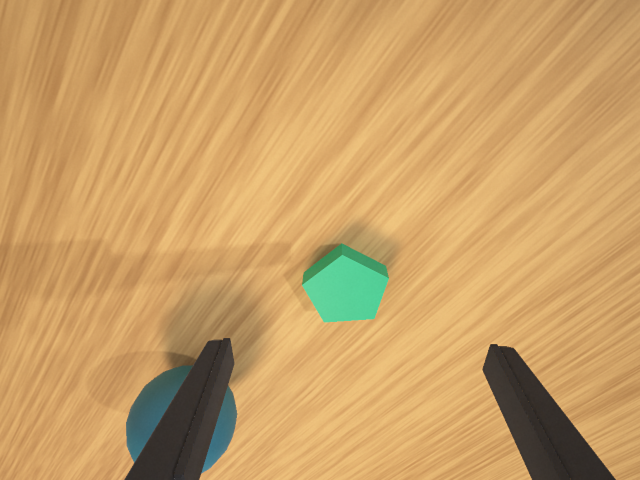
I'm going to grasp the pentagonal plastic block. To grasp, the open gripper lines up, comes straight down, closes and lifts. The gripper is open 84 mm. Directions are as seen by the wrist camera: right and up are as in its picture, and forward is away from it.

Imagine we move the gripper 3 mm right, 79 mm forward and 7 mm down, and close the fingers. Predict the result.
The fingers miss it, and close on air.

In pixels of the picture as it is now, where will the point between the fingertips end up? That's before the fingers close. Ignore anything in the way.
(348, 321)
